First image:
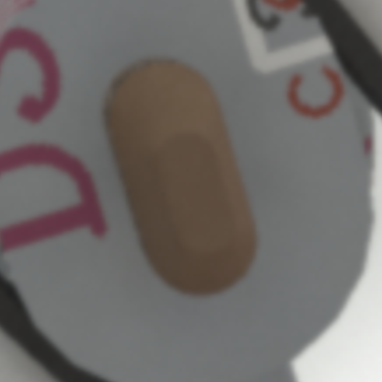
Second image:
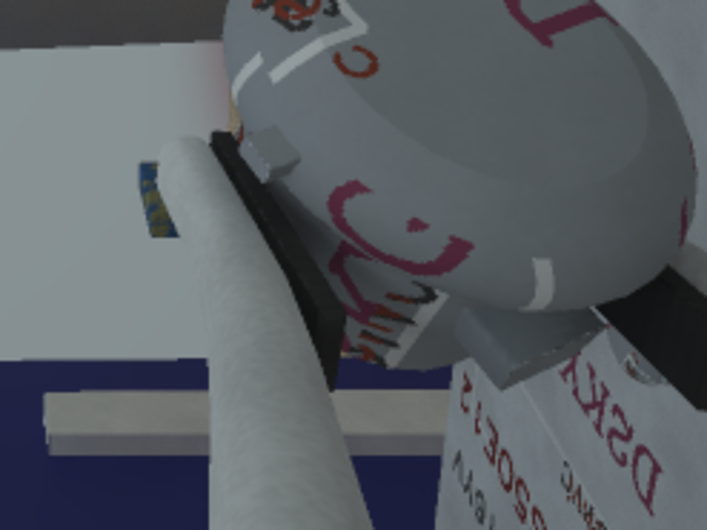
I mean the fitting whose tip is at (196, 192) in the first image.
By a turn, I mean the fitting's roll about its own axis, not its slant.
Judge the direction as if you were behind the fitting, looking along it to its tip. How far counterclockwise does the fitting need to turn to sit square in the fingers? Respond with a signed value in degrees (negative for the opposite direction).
-26
